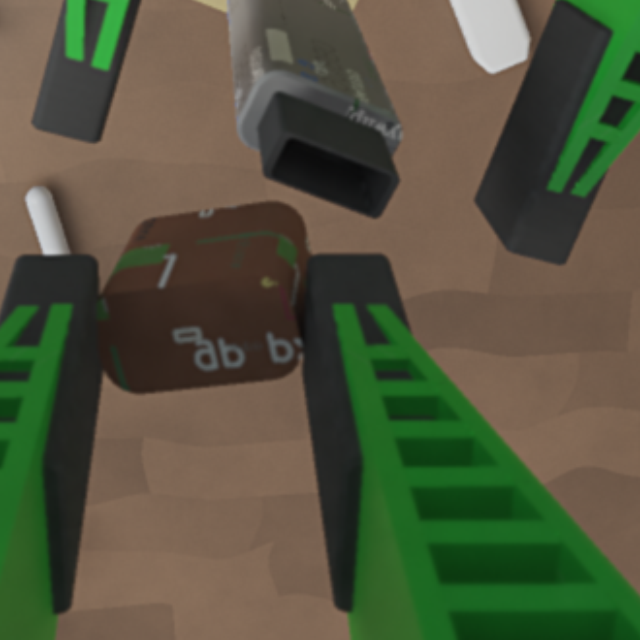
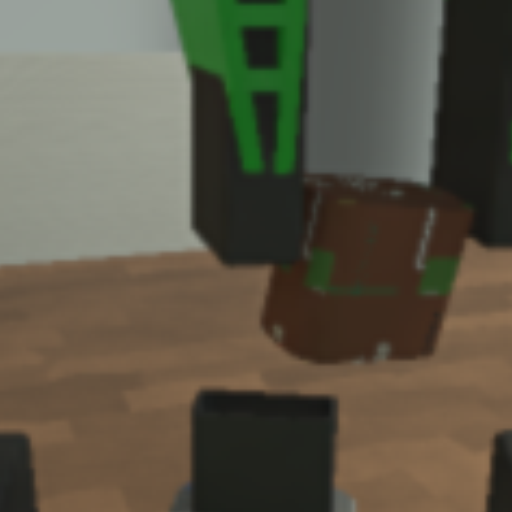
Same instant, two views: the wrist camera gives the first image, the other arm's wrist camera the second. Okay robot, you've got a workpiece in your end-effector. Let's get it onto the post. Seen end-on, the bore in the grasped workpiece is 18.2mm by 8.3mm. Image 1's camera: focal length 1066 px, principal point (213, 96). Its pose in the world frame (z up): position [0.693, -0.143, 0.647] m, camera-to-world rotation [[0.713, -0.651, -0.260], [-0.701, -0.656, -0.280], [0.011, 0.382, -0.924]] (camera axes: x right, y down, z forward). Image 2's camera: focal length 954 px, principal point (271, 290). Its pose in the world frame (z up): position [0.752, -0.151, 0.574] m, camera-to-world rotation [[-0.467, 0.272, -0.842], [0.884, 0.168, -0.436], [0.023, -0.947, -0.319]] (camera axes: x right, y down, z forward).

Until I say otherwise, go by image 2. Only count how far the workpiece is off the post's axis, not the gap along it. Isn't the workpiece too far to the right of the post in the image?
Yes
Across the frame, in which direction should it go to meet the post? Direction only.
left
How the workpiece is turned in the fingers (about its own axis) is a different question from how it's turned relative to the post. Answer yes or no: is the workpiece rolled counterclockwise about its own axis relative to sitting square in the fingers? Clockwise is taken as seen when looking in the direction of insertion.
Yes
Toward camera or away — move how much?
14 mm toward the camera.
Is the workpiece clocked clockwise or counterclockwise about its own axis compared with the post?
Counterclockwise
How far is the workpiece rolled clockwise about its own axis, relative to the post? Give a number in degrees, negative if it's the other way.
-36
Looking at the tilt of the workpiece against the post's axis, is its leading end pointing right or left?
Left
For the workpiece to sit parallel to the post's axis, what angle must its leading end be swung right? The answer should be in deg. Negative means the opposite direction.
10
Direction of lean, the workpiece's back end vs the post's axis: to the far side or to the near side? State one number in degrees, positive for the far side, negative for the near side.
0
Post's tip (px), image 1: (331, 176)
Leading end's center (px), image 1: (221, 254)
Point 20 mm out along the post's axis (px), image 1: (352, 257)
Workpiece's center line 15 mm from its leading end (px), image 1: (202, 313)
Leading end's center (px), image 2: (348, 340)
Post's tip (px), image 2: (265, 404)
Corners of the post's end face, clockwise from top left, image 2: (199, 387), (339, 396), (337, 422), (188, 412)
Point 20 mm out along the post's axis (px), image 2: (269, 240)
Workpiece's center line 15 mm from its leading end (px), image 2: (375, 231)
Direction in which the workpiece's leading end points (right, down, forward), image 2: [-0.20, 0.92, 0.32]
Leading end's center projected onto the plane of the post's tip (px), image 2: (347, 361)
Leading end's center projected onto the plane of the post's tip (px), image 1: (221, 242)
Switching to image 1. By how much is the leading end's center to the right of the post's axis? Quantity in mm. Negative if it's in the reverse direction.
-15
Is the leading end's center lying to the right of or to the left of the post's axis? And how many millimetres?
Left, 15 mm
